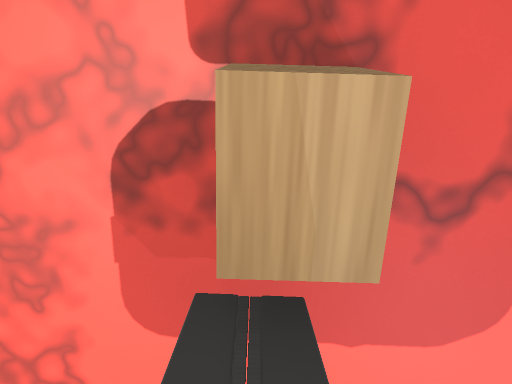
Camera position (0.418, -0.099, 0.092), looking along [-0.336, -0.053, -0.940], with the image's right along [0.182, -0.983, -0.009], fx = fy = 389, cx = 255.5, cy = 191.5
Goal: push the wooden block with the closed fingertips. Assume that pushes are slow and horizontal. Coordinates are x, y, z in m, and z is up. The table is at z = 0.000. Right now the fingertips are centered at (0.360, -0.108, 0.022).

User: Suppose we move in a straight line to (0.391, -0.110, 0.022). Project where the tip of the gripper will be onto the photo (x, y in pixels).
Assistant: (287, 209)

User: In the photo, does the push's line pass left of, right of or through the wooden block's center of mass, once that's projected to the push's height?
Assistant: Through it

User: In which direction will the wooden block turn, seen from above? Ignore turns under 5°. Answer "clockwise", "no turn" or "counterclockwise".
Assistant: no turn
